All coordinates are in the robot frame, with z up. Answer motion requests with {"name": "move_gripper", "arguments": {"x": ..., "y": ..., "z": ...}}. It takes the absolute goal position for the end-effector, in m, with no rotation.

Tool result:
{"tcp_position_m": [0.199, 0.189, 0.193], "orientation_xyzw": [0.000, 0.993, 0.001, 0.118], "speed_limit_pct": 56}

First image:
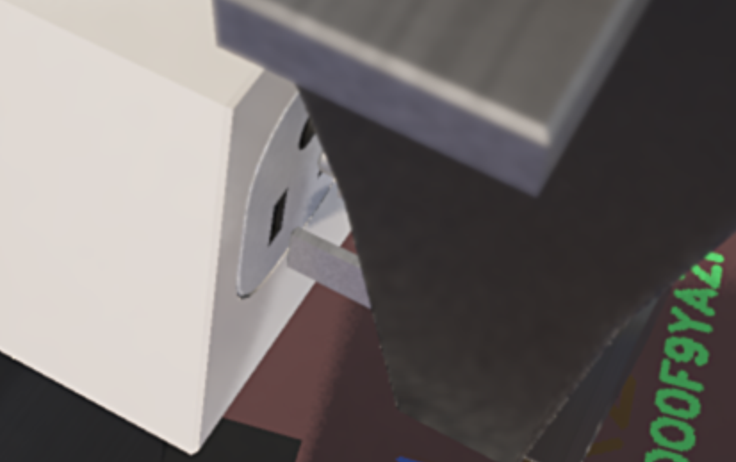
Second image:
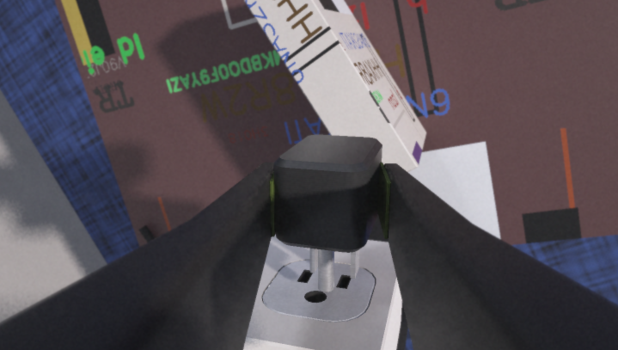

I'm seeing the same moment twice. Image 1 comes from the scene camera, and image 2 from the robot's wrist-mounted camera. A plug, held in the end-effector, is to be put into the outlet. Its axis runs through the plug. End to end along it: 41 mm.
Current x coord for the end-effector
0.199 m
